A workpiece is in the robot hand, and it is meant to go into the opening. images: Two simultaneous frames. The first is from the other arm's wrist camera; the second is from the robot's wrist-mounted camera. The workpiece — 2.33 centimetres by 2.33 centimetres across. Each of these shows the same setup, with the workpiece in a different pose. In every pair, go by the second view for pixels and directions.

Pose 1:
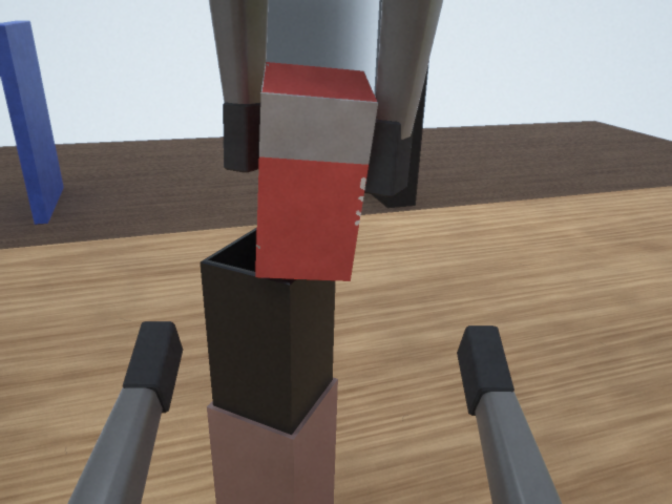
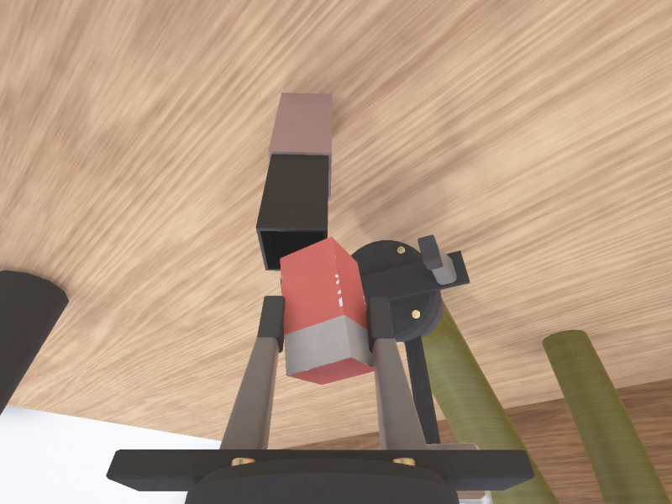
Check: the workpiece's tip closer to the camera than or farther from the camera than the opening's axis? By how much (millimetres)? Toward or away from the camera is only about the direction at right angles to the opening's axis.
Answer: Farther, 0.9 mm
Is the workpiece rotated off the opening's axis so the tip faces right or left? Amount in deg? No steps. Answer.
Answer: Left, 8 deg
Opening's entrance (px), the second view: (294, 251)
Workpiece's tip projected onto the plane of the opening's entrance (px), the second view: (320, 255)

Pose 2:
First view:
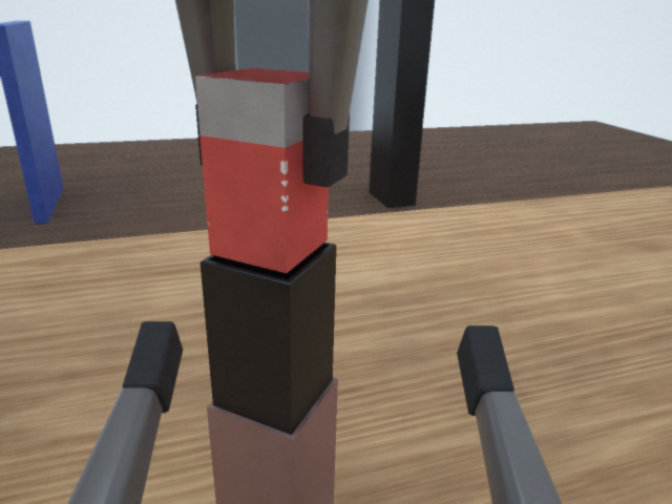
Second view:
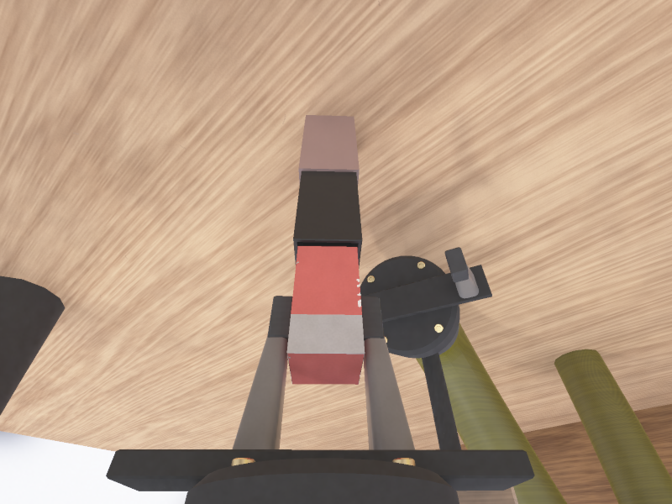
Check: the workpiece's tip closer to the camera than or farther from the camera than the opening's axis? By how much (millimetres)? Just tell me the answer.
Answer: 0.0 mm
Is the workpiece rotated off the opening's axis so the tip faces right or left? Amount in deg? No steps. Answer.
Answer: 0 deg
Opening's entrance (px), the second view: (327, 263)
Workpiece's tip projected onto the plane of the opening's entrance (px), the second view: (327, 263)

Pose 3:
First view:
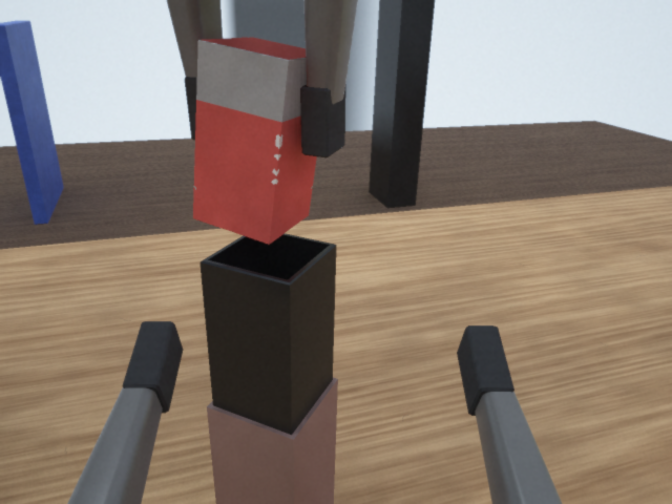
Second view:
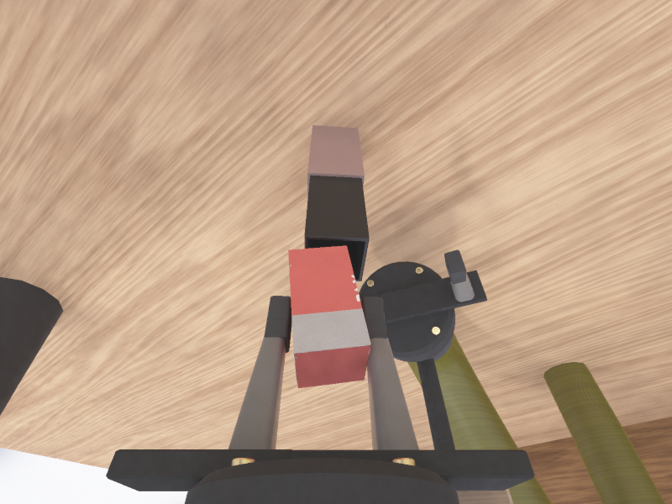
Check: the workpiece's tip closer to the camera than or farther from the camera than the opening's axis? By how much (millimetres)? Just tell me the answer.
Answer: Closer, 3.3 mm
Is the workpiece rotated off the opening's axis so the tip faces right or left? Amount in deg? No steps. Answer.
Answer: Left, 8 deg
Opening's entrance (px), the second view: (335, 260)
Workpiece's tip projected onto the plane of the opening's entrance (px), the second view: (318, 255)

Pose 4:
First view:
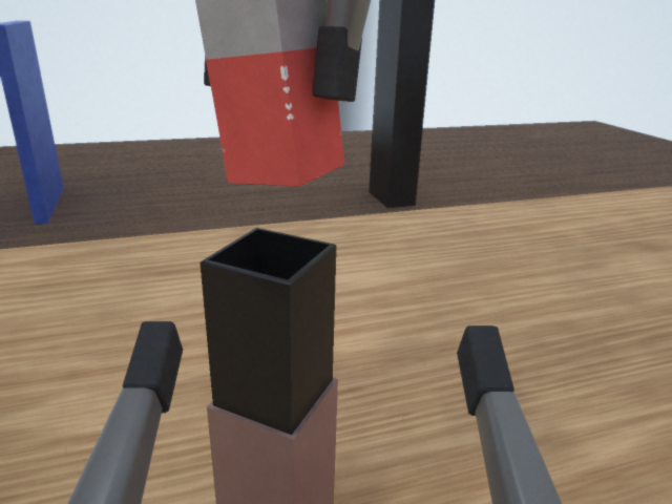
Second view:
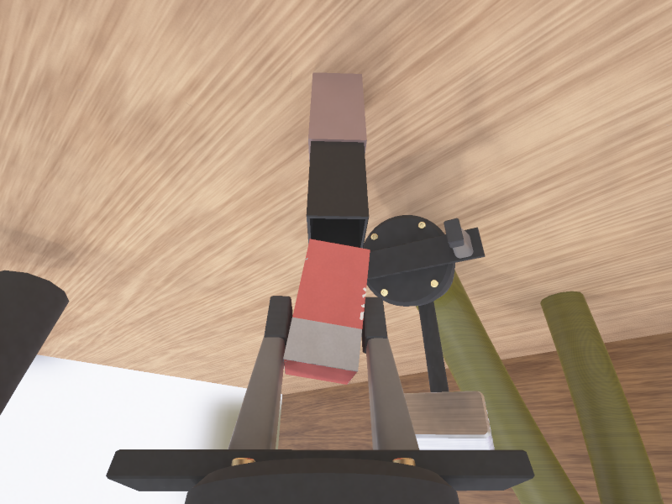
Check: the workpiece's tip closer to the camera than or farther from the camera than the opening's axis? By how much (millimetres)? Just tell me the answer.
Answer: Closer, 10.4 mm
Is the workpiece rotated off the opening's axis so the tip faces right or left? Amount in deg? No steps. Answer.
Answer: Right, 8 deg
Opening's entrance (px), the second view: (336, 234)
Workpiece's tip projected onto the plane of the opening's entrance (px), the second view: (336, 221)

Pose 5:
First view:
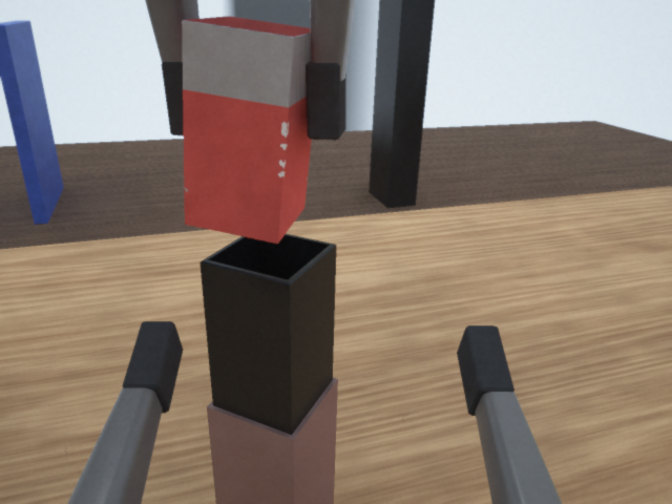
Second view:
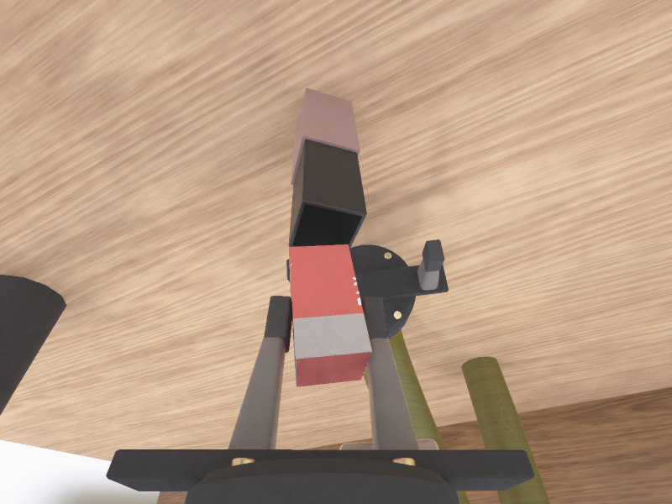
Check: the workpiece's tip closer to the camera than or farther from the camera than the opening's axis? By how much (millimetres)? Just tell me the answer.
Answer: Farther, 6.7 mm
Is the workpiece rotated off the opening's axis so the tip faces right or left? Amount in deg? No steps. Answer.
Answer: Left, 6 deg
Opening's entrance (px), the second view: (326, 231)
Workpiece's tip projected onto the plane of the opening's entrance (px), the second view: (317, 242)

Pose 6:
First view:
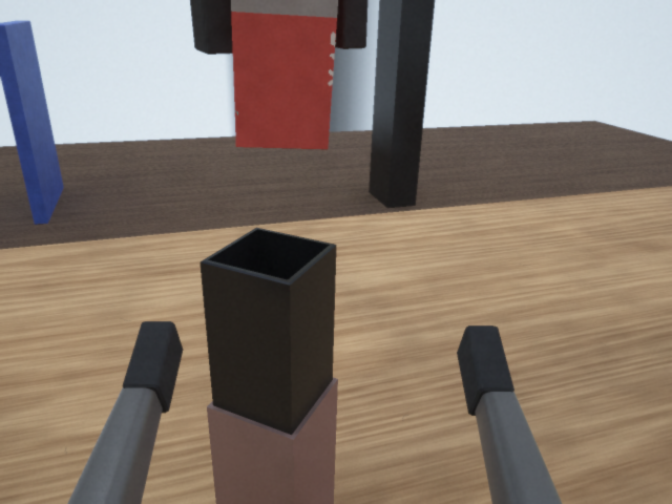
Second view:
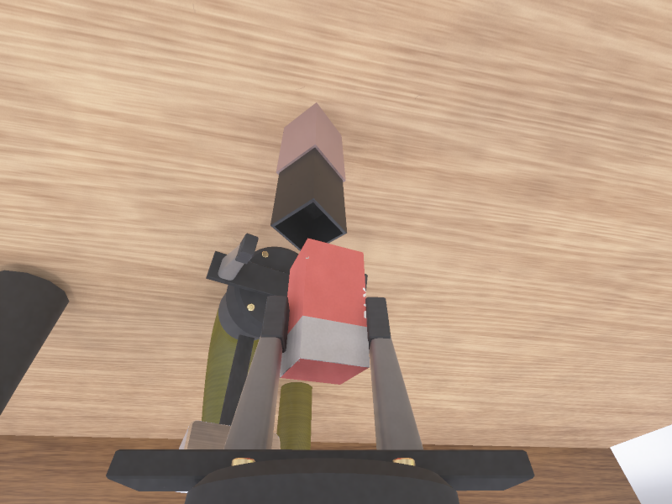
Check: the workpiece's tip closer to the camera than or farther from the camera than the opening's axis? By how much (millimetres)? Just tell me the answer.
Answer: Closer, 10.1 mm
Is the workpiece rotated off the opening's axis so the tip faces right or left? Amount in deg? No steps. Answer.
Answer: Right, 1 deg
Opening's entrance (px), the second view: (309, 229)
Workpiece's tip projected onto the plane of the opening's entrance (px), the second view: (324, 214)
